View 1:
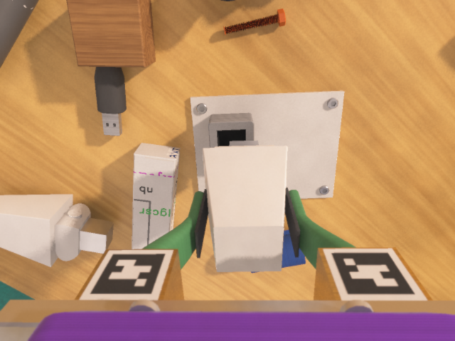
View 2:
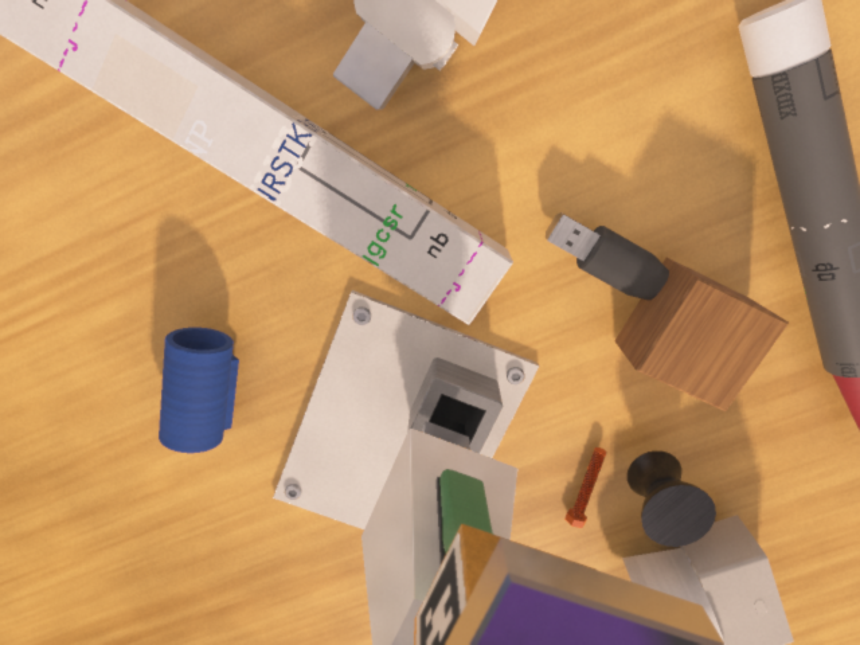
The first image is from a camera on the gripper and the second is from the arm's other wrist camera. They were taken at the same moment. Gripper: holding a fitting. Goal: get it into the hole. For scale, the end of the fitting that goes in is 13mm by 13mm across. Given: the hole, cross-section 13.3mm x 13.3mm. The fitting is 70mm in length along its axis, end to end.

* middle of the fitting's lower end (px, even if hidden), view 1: (244, 153)
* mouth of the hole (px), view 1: (231, 143)
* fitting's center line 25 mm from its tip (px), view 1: (245, 177)
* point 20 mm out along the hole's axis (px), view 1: (232, 159)
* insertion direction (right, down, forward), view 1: [0.01, -0.42, 0.91]
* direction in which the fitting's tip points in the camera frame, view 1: [0.03, -0.43, 0.90]
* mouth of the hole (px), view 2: (454, 422)
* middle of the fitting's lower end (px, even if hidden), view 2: (438, 447)
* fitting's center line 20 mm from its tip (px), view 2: (438, 487)
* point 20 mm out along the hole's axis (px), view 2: (455, 460)
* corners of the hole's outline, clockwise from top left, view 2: (441, 394), (485, 411), (466, 448), (424, 433)
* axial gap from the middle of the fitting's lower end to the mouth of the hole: 6.7 mm
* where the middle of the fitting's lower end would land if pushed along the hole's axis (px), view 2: (438, 435)
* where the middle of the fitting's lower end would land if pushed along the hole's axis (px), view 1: (243, 148)
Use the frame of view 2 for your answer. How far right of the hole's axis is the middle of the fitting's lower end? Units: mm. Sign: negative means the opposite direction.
-4.6
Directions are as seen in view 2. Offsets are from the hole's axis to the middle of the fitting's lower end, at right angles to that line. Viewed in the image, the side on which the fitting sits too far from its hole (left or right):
Left
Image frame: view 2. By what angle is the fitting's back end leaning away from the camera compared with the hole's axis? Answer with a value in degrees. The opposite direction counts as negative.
-1
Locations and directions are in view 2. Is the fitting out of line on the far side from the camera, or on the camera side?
On the far side from the camera, 4.1 mm.
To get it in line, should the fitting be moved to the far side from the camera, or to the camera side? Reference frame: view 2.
To the camera side, 4.1 mm.
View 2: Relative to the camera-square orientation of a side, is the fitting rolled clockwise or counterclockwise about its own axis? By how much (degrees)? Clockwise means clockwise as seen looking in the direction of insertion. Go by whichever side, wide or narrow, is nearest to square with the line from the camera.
clockwise, 22 degrees
